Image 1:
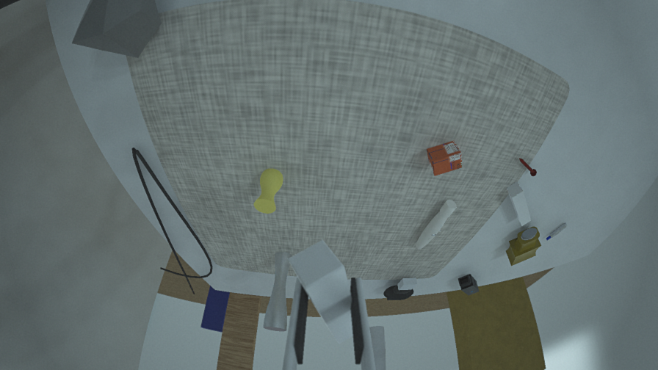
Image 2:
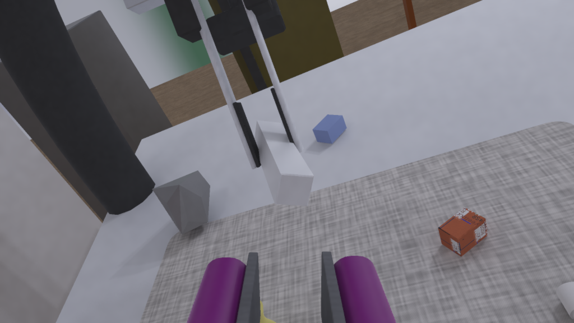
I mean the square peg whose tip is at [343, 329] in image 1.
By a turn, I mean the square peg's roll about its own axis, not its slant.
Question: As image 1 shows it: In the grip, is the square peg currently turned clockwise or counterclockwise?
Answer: Counterclockwise
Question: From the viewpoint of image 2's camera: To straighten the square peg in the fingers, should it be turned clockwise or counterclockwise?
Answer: Counterclockwise
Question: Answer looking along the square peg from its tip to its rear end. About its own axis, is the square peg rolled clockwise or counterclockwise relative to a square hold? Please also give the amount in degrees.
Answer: Clockwise, 31°
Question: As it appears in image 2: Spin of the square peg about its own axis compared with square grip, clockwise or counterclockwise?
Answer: Clockwise
